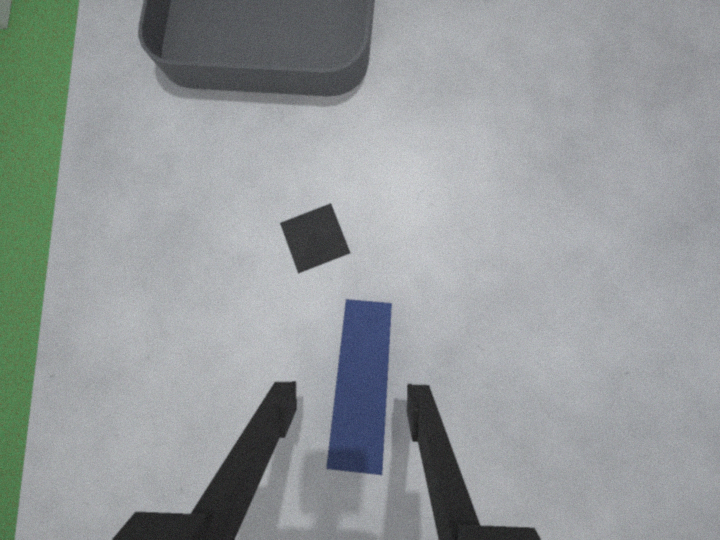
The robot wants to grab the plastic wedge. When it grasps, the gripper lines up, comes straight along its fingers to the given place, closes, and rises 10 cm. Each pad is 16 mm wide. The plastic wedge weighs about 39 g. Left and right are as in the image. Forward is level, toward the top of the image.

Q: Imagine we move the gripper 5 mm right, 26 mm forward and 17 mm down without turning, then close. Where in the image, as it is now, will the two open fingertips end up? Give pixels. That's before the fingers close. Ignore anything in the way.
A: (313, 341) and (411, 343)

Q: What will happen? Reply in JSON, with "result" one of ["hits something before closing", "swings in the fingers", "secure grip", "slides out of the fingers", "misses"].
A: {"result": "misses"}
